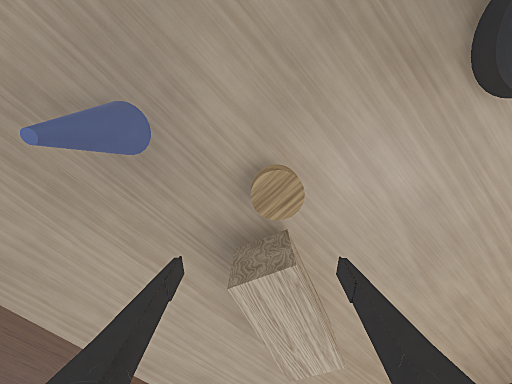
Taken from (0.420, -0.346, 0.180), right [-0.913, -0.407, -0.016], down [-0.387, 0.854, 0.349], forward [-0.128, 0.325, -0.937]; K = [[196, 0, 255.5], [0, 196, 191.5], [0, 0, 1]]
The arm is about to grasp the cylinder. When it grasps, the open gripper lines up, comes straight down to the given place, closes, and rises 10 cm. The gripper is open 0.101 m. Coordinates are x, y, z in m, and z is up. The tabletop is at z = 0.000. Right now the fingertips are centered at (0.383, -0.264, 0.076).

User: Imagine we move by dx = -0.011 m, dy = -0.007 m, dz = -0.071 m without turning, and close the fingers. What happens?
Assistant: It slips out as the fingers close.
